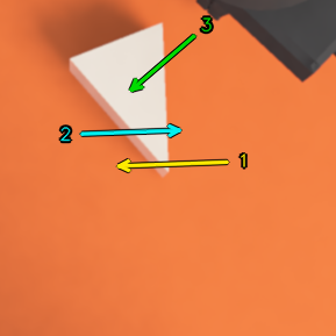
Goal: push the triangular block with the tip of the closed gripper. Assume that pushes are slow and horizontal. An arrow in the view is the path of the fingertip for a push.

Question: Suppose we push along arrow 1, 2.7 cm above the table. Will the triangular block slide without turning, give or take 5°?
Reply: No.

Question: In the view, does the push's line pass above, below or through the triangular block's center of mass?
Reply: Below it

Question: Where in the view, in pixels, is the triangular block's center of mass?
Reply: (131, 89)

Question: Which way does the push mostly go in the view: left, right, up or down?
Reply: left

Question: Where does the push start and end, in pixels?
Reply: From (227, 162) to (119, 166)
